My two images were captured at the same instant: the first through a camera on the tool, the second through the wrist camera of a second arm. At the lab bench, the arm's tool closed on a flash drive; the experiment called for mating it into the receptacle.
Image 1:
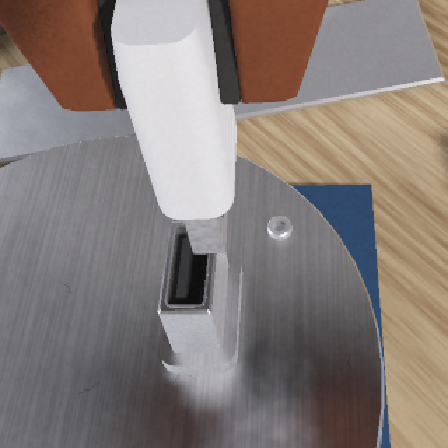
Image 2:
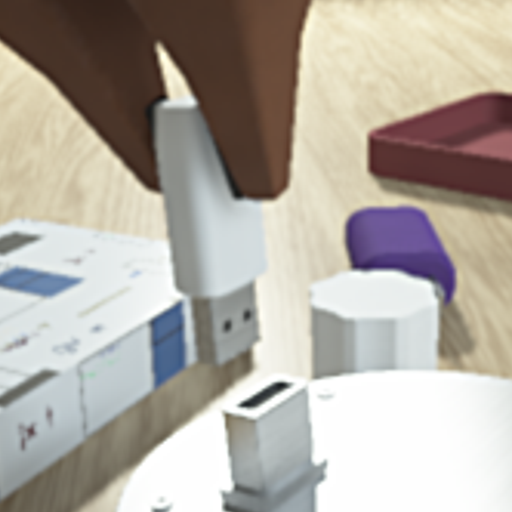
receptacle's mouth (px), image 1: (189, 263)
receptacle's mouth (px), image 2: (265, 395)
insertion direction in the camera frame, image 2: [0.10, 0.96, 0.25]
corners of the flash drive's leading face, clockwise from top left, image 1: (198, 181), (229, 180), (226, 253), (193, 255)
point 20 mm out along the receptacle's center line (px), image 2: (253, 280)
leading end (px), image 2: (230, 351)

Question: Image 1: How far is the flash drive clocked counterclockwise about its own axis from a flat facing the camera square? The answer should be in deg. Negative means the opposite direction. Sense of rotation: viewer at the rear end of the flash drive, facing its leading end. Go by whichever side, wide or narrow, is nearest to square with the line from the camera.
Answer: -14.3
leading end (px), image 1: (211, 216)
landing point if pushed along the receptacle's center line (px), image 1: (218, 246)

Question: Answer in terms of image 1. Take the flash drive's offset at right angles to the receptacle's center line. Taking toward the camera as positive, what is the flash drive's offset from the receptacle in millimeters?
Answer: -1.4 mm

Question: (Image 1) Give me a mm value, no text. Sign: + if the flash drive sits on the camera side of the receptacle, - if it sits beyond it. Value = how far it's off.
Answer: -1.4
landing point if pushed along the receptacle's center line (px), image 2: (235, 397)
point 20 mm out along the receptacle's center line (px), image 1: (165, 184)
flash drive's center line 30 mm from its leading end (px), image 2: (210, 172)

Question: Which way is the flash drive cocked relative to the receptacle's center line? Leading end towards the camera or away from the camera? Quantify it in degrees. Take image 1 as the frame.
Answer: away, 0.5°
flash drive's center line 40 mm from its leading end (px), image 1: (161, 5)
